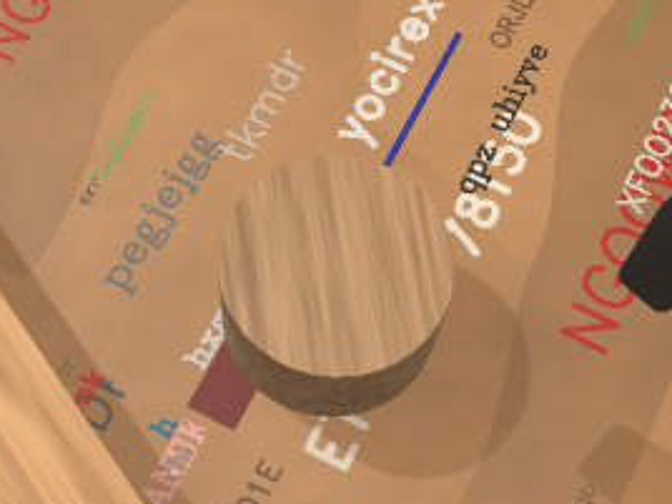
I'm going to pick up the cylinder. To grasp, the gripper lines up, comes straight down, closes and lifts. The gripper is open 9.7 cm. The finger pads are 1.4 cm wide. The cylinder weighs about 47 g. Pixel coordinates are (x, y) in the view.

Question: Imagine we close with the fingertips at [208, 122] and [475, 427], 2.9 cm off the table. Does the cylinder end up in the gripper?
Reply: Yes.
